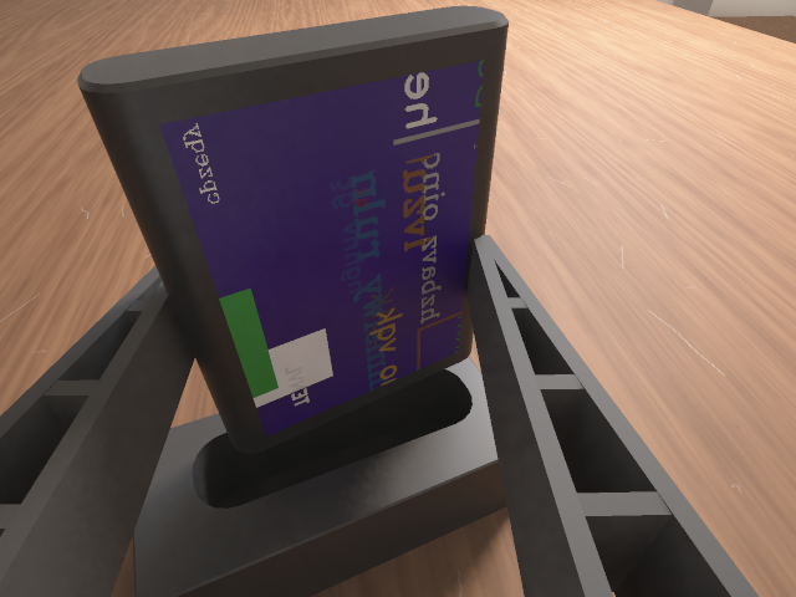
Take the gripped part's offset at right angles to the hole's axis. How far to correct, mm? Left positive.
4.7 mm
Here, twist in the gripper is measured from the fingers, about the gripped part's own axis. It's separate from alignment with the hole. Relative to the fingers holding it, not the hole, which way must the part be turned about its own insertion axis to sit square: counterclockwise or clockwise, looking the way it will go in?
Clockwise
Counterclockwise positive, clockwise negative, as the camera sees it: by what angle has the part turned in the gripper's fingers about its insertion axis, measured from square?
27°
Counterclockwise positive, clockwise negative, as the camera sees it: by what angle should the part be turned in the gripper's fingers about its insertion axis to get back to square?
-27°
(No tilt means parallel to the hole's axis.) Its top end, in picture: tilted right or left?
left
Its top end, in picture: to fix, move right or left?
right
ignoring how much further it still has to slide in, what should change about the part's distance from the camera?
make it closer
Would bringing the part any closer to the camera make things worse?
No
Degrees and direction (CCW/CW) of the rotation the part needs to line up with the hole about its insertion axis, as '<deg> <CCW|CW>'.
5 CW
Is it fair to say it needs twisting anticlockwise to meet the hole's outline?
No
